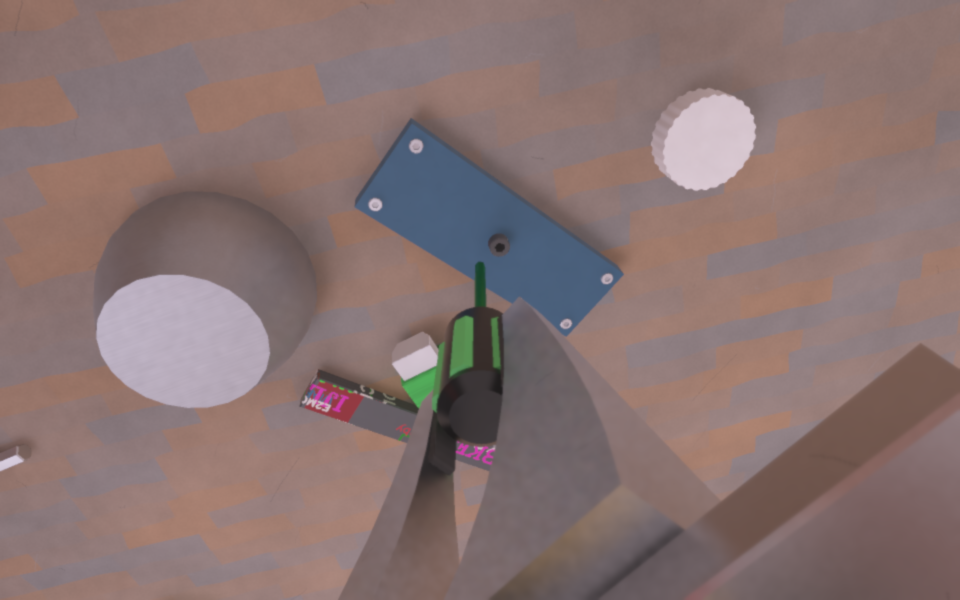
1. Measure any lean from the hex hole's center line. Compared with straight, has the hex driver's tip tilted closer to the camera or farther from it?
Farther from the camera.

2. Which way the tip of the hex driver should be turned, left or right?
It should be turned to the left.

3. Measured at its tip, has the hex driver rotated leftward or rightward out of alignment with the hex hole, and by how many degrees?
Rightward, 5°

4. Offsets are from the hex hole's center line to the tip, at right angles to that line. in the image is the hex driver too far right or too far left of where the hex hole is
too far left

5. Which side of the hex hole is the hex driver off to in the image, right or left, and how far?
Left, 9.4 mm
